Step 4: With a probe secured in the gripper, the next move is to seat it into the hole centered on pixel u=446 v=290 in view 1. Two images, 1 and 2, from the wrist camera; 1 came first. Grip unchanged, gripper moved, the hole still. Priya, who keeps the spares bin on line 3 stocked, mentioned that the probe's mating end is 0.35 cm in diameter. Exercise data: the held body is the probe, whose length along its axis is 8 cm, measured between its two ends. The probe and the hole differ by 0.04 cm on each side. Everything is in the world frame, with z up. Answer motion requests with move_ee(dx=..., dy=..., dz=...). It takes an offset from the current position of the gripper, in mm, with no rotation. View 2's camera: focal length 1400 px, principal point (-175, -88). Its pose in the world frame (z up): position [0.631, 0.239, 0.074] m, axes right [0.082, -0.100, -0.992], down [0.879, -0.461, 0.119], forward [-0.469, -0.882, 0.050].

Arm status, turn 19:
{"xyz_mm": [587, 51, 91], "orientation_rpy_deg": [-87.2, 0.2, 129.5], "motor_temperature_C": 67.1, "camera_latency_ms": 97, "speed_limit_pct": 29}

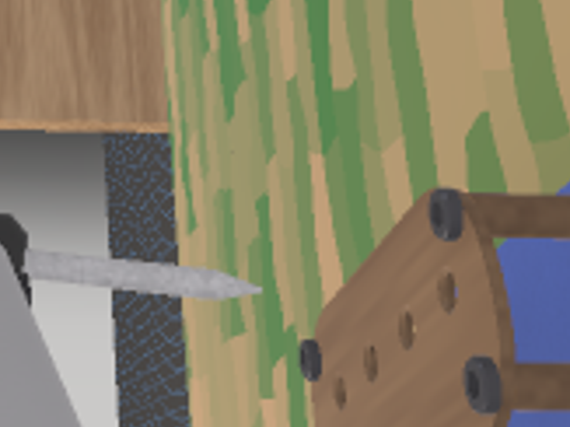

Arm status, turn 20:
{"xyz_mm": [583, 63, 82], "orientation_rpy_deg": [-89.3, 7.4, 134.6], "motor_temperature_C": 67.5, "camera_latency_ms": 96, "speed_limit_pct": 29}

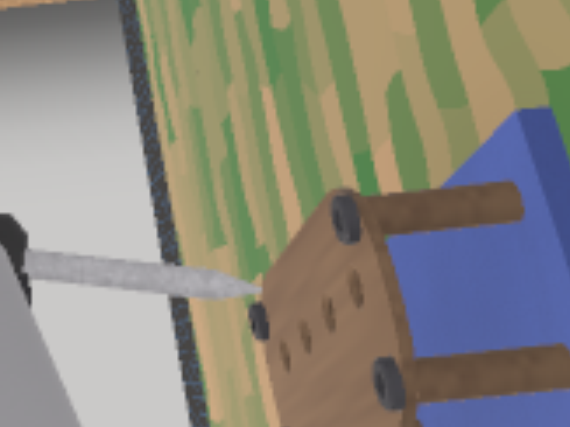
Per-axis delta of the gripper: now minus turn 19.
[-4, 12, -9]

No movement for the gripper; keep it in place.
move_ee(dx=0, dy=0, dz=0)
